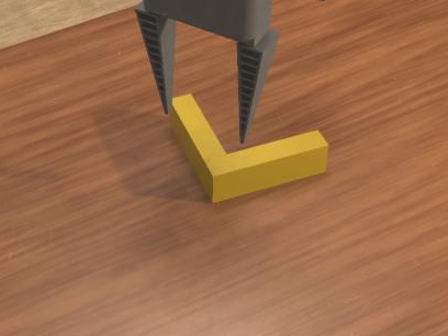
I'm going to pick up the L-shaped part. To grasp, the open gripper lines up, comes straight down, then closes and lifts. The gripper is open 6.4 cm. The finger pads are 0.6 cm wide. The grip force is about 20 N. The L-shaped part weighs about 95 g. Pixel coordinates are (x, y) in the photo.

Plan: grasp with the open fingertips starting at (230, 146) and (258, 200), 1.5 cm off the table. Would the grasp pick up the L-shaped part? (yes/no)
yes
